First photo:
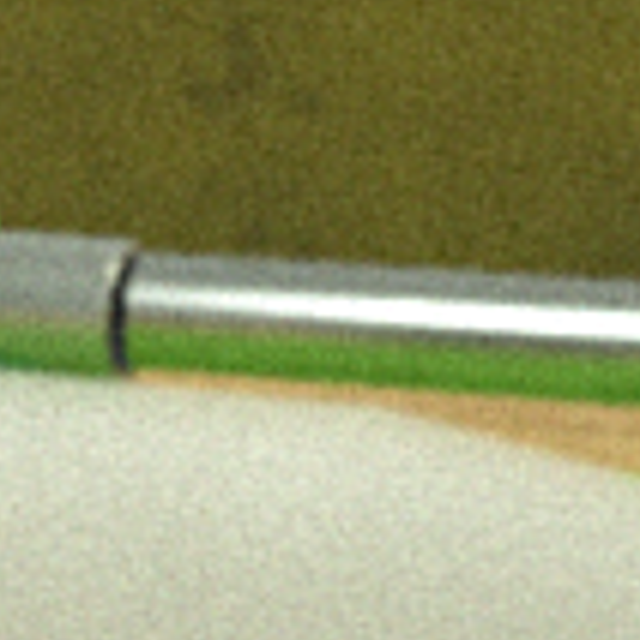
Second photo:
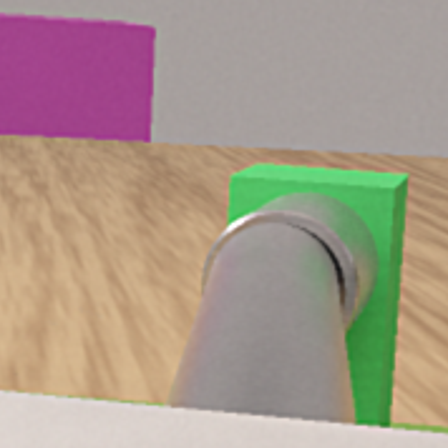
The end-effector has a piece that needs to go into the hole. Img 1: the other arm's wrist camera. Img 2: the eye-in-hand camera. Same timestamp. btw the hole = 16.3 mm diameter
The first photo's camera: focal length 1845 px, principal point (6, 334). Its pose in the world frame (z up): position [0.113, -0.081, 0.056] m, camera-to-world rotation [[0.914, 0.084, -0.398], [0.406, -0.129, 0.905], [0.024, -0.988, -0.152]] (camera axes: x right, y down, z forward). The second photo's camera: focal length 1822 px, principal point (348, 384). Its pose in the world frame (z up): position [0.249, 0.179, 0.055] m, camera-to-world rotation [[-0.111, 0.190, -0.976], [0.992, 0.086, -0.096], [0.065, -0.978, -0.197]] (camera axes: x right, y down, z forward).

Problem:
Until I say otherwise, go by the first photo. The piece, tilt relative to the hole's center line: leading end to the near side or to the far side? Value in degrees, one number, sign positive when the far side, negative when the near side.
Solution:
-8

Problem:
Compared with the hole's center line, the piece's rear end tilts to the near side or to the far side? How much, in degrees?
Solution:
8° to the far side

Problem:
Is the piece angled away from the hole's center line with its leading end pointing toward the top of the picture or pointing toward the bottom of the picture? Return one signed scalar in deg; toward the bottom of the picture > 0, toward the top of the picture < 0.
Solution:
+1

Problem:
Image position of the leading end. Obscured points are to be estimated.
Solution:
(138, 311)

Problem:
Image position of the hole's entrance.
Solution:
(131, 314)

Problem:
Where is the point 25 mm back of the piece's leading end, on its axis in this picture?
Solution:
(328, 324)

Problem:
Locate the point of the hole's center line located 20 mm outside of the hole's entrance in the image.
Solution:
(277, 326)

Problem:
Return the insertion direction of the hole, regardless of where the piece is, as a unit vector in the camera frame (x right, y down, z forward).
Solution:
[-0.91, -0.08, 0.40]

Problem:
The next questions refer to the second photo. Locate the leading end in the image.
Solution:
(273, 286)

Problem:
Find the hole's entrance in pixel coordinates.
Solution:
(279, 289)

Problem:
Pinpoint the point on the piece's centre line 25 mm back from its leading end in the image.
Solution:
(270, 321)

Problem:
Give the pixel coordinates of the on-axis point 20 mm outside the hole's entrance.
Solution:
(252, 314)

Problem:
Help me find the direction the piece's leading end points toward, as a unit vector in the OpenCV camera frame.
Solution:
[-0.03, -0.20, 0.98]

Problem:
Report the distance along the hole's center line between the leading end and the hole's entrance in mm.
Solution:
1 mm

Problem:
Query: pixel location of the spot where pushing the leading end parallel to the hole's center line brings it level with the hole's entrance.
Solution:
(274, 284)

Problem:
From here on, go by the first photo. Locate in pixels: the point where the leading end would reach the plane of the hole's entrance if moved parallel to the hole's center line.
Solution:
(129, 311)

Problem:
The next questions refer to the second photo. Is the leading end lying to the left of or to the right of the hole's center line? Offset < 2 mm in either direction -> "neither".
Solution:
neither
